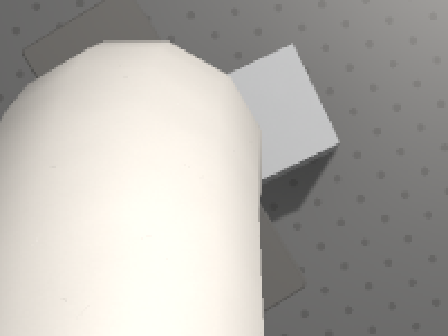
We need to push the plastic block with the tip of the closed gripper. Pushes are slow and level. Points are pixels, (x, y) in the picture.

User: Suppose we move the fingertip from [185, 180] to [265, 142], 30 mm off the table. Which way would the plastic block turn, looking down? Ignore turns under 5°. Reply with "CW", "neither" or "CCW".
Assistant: CCW
